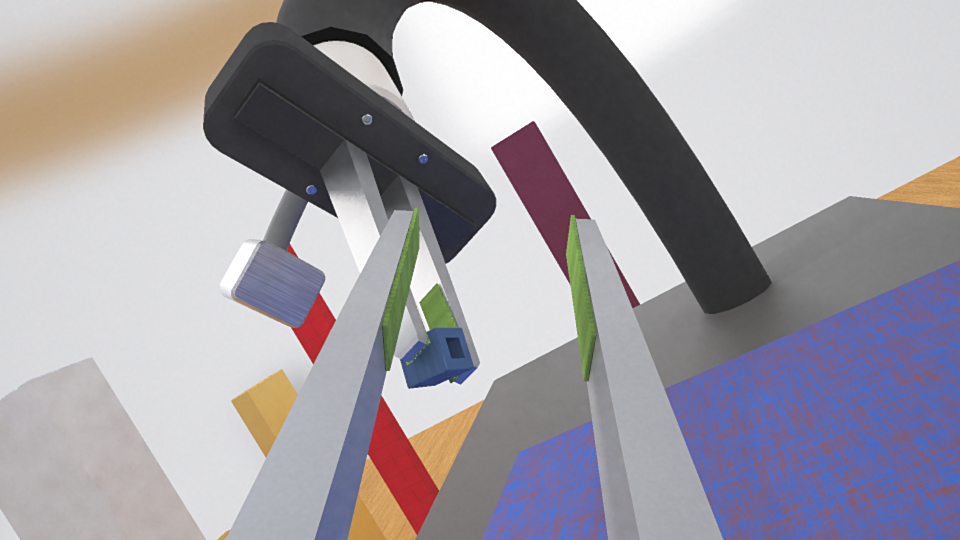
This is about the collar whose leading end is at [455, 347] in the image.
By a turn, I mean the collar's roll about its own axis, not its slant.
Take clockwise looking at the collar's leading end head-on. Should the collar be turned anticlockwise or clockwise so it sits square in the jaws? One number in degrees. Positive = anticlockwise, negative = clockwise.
-23
